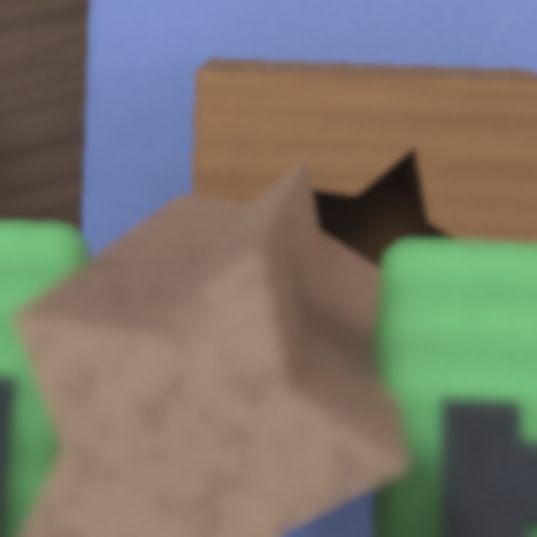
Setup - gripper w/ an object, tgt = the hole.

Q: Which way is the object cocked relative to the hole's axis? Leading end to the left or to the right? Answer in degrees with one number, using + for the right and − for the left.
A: 1

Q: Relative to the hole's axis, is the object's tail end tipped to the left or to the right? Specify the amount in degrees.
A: 1 degree left

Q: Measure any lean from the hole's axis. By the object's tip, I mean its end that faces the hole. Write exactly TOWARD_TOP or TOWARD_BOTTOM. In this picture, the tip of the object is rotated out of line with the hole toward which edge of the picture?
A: TOWARD_BOTTOM

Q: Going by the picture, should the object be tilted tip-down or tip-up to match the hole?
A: tip-up
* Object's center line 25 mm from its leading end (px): [248, 307]

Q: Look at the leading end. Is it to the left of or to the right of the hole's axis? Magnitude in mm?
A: 7 mm left

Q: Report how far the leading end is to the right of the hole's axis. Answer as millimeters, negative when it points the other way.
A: -7
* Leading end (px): [267, 263]
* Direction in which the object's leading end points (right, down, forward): [0.10, 0.07, 0.99]
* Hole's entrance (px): [374, 257]
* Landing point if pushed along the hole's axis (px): [268, 258]
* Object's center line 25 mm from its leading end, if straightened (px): [260, 328]
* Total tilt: 3 degrees
